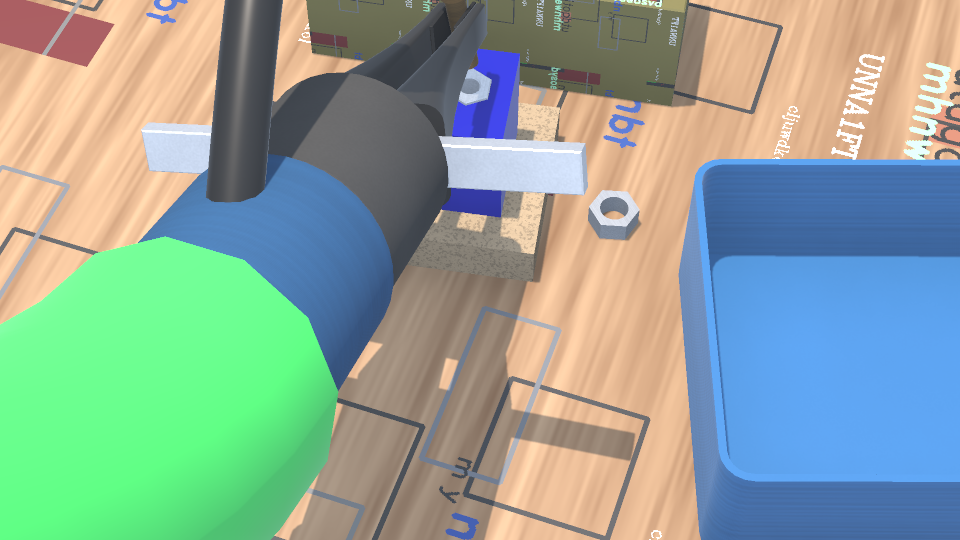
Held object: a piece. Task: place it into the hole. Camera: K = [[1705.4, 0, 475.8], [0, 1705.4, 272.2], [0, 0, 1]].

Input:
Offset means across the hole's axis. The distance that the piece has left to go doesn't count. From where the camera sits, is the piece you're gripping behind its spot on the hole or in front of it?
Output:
In front

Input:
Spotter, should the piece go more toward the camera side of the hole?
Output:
No

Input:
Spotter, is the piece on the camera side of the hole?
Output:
Yes

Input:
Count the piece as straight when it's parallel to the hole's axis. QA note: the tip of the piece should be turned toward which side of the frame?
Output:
Left

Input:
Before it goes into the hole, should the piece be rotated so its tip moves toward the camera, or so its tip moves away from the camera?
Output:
It should be rotated so its tip moves away from the camera.

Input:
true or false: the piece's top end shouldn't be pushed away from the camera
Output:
true

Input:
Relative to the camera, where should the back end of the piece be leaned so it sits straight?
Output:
Toward the camera
